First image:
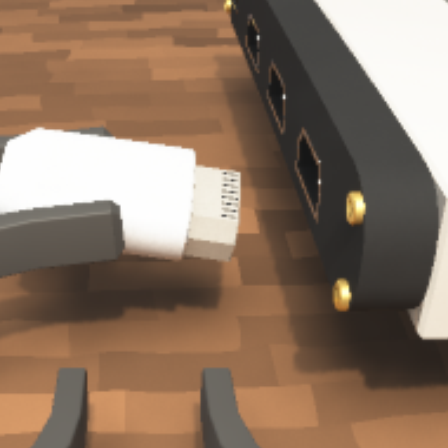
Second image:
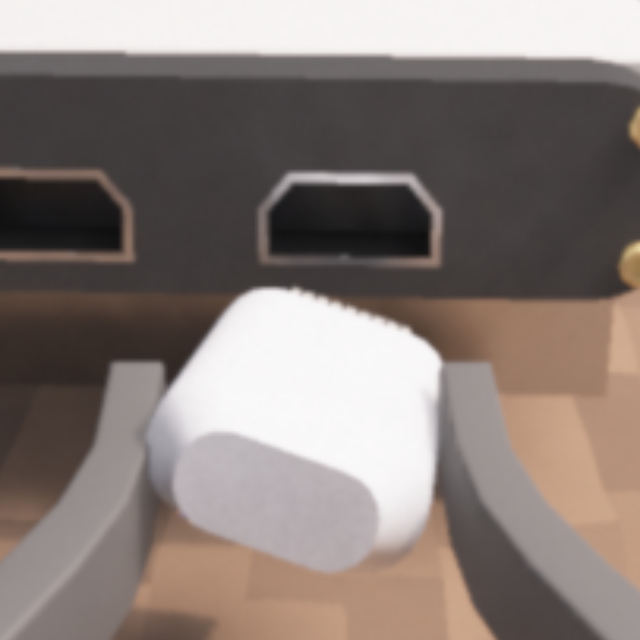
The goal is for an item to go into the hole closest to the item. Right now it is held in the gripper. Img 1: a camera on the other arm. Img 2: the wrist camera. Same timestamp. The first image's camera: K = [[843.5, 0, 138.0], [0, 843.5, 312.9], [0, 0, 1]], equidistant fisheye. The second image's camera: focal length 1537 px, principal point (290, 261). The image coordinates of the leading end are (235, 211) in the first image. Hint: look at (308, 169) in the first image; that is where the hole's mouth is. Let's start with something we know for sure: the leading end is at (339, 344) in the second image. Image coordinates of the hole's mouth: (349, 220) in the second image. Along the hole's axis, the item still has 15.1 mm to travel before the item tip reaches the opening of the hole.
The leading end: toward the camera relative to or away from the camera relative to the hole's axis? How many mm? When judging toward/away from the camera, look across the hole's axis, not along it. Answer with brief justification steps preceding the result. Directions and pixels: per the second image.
The second image: leading end at (339, 344), hole at (349, 220)
The first image: leading end at (235, 211), hole at (308, 169)
Let g be the gap along the axis, d the offset away from the second image's camera, and s the offset to the right in the second image
s ≈ -0.8 mm
In the second image it looks 15.2 mm out along the axis: 0.33 g + 0.94 d + 0.01 s = 15.2
In the first image it looks 16.0 mm out along the axis: 0.98 g + 0.11 d - 0.19 s = 16.0
Solving: g = 14.9 mm, d = 10.9 mm
=> away, 10.9 mm

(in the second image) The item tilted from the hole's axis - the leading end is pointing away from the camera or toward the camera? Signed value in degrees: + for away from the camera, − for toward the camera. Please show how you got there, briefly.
If it were straight, the item would be seen about 24° from end-on
It's seen about 17° from end-on
Its back end leans 24 - 17 = 7° toward the camera, so its leading end points away from the camera
=> 7

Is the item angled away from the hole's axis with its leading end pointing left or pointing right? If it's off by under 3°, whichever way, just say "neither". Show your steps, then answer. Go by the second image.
Leading end at (339, 344)
50 mm back along its center line: (278, 494)
If it were straight, that would be at (331, 566)
The difference has a component of 54.1 px left
At about 10.96 px/mm, that's 54.1 / 10.96 = 4.9 mm
Its back end leans asin(4.9 / 50) = 6° that way, so its leading end points right
=> right

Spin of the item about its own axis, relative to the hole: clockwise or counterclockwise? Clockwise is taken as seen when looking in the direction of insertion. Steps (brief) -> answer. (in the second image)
Across its leading end, its midline runs from (259, 316) to (419, 373)
Matched to the hole, that would run from (255, 340) to (424, 349)
So it's rolled about 17° clockwise
=> clockwise
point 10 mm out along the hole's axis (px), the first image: (262, 169)
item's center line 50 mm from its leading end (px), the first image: (9, 179)
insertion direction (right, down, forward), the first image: [1.00, -0.03, 0.01]
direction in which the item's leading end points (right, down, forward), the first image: [0.99, 0.14, 0.03]
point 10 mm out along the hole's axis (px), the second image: (349, 247)
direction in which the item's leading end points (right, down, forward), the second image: [0.14, -0.22, 0.97]
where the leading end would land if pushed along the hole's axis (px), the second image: (341, 298)
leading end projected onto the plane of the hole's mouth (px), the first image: (303, 210)
